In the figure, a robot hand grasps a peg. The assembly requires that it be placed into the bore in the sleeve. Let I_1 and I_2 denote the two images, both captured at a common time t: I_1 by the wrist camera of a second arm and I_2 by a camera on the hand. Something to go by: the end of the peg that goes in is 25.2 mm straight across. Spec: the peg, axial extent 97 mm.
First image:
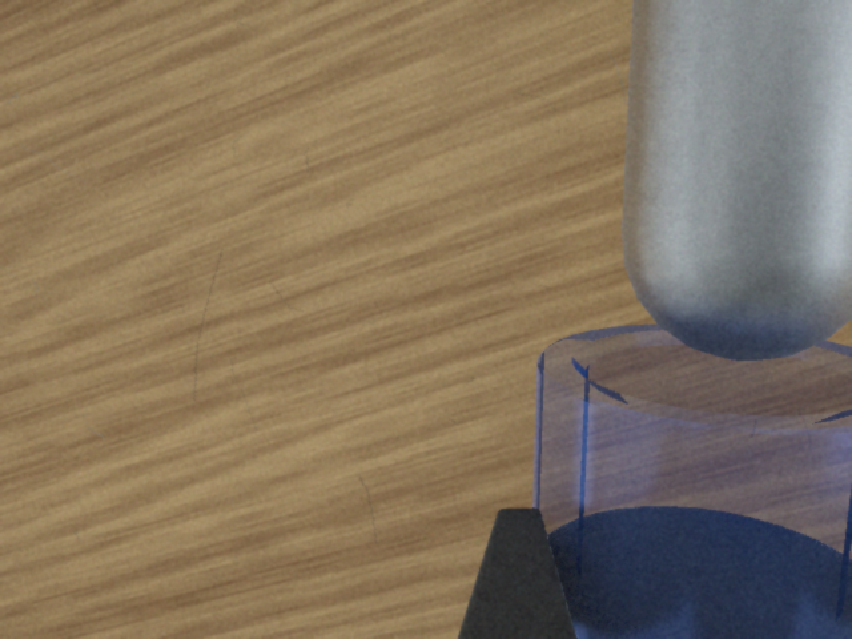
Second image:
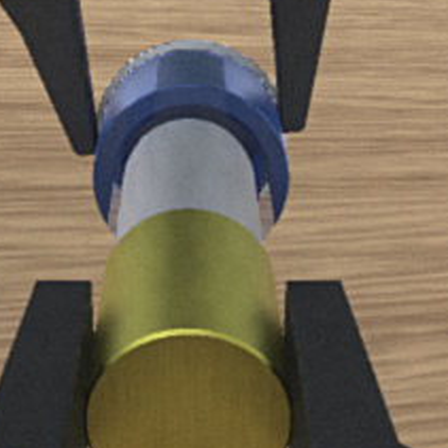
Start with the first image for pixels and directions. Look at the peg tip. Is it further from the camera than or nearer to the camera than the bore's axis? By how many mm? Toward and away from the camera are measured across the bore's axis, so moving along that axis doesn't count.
4.7 mm nearer
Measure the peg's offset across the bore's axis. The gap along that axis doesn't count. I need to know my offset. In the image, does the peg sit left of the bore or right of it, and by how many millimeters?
Right of it, 1.7 mm
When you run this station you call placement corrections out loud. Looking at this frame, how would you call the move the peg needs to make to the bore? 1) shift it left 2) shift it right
1
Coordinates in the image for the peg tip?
[739, 354]
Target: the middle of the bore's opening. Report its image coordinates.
[721, 365]
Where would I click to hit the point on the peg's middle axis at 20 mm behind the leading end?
[755, 160]
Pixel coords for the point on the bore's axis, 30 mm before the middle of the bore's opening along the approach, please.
[743, 85]
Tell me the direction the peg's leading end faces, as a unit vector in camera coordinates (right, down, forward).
[0.00, 0.97, 0.23]
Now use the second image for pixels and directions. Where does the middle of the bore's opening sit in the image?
[191, 181]
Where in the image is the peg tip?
[188, 163]
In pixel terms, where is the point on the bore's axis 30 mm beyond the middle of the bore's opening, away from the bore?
[190, 240]
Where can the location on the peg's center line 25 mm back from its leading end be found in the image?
[188, 210]
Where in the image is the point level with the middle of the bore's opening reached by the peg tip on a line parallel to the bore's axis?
[189, 158]
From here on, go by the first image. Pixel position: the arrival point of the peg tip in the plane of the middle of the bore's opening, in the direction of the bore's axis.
[736, 379]
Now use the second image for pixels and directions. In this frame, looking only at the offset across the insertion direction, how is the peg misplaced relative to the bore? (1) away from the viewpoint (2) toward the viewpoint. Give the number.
2
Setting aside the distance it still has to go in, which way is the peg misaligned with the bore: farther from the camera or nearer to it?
Nearer
